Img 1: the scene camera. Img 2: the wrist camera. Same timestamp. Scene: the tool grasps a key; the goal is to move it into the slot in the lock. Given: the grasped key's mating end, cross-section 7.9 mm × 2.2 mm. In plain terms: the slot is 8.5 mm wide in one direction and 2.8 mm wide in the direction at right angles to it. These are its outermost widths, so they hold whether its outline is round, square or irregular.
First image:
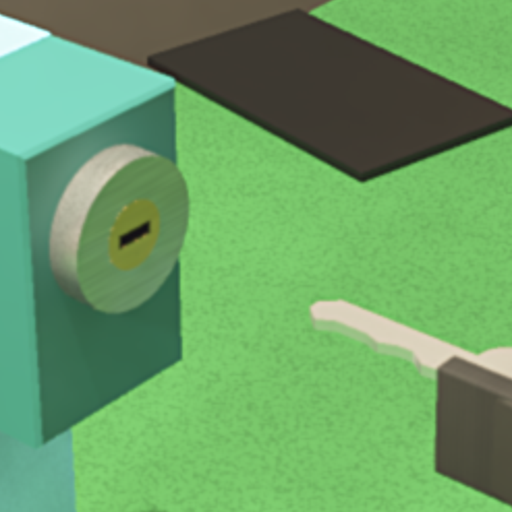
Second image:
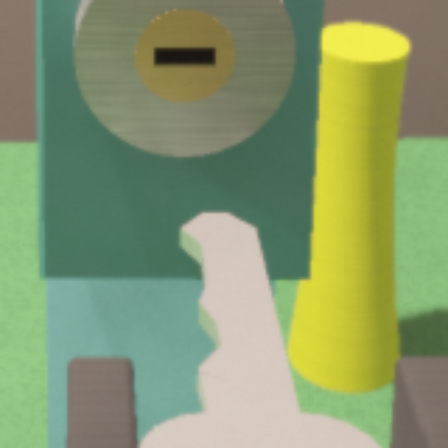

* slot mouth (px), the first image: [134, 234]
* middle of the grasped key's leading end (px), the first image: [314, 309]
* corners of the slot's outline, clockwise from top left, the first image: [118, 236], [149, 219], [150, 232], [118, 249]
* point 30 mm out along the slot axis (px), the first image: [259, 287]
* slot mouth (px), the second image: [184, 56]
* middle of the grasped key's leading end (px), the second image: [214, 221]
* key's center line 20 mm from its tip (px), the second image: [236, 341]
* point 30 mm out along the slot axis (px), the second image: [203, 164]
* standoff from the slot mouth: 42.2 mm
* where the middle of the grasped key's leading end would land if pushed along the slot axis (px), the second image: [185, 55]
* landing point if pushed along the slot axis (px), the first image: [134, 234]
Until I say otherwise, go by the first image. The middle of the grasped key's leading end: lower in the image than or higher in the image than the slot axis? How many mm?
higher, 0.1 mm
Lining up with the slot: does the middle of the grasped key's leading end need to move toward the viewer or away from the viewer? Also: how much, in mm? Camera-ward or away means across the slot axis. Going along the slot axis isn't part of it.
toward, 0.1 mm
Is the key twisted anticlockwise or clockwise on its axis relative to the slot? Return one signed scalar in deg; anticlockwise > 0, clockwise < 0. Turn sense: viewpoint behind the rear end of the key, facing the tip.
0
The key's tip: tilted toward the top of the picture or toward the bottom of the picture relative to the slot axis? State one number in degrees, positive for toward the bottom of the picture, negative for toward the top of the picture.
0
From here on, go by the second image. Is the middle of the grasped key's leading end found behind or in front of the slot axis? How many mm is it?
0.0 mm
